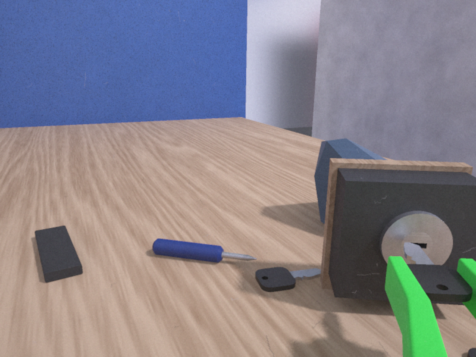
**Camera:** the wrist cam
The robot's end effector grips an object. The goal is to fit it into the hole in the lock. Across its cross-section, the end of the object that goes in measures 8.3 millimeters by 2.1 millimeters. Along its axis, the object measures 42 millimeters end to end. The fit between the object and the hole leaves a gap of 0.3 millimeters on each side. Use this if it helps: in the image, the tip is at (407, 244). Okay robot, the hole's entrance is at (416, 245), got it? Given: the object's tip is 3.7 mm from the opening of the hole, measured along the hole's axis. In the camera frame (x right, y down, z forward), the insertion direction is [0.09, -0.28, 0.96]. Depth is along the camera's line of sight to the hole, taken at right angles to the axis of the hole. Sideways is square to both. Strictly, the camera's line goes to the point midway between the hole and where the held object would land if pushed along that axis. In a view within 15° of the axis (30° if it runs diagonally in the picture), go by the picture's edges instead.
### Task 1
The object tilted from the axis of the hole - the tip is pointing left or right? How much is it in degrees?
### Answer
0.2° right
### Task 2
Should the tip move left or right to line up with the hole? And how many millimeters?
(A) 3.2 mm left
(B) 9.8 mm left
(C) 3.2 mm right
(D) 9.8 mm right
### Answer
C
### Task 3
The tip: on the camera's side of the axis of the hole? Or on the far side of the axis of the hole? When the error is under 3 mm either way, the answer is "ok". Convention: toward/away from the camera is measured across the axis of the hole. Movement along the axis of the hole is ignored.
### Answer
camera's side
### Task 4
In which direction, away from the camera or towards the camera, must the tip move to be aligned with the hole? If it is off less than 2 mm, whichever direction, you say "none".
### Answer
away
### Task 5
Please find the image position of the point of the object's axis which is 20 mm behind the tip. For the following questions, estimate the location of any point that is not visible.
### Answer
(423, 266)
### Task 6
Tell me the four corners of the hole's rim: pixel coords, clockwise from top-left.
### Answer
(407, 242), (427, 243), (426, 248), (406, 247)
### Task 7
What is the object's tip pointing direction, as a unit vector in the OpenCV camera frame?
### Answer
[0.10, -0.28, 0.96]
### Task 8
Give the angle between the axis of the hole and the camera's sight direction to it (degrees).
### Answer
32.0
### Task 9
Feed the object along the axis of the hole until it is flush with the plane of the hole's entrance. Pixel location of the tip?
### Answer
(404, 241)
